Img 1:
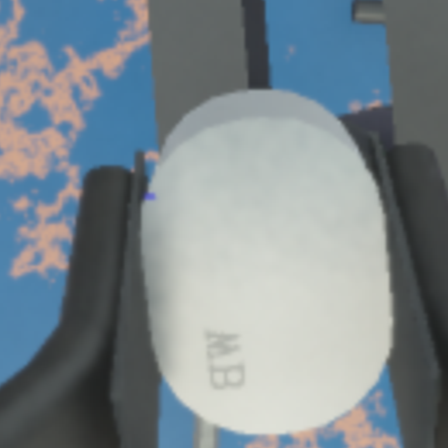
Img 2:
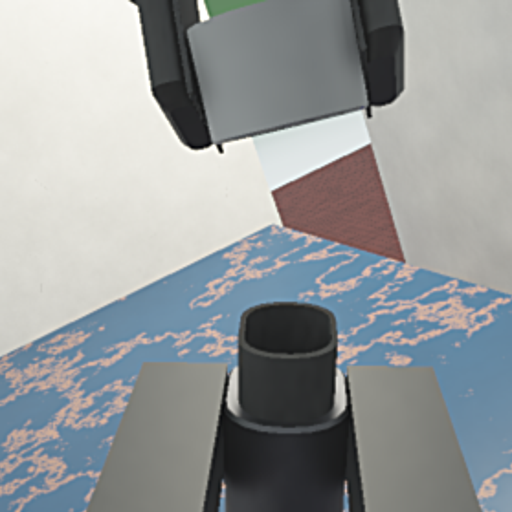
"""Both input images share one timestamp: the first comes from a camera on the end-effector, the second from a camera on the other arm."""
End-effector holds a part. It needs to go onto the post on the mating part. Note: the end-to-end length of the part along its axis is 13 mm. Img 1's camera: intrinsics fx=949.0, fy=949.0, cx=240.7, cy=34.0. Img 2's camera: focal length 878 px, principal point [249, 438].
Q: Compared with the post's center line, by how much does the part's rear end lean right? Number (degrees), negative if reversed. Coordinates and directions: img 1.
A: 14.1

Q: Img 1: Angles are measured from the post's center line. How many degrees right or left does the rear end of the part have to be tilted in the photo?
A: 14.1° left.

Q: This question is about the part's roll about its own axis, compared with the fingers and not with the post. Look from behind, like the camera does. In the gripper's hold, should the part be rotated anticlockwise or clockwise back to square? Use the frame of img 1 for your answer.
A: It should be rotated clockwise by 1.5 degrees.

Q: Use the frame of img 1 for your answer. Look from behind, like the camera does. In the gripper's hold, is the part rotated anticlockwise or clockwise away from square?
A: It's rotated anticlockwise by 1.5 degrees.

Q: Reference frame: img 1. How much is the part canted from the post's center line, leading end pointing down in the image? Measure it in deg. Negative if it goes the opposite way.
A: -9.6

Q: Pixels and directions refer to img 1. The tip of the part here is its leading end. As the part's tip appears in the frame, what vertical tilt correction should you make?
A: Tip tilted down

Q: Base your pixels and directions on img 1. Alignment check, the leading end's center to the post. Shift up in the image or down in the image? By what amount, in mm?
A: 4.4 mm down

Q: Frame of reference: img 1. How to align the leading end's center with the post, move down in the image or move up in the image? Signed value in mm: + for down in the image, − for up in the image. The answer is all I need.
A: 4.4
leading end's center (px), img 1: [263, 227]
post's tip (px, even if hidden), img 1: [317, 228]
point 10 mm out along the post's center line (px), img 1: [302, 241]
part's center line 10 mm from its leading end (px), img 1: [265, 265]
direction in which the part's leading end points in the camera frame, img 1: [0.00, -0.12, 0.99]
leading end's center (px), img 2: [290, 126]
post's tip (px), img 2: [288, 327]
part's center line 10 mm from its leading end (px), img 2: [273, 42]
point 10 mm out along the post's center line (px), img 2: [289, 262]
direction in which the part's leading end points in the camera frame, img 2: [0.22, 0.92, 0.31]
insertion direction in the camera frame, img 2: [0.00, 0.87, 0.50]
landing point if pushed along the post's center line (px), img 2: [286, 339]
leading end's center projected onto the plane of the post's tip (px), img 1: [316, 192]
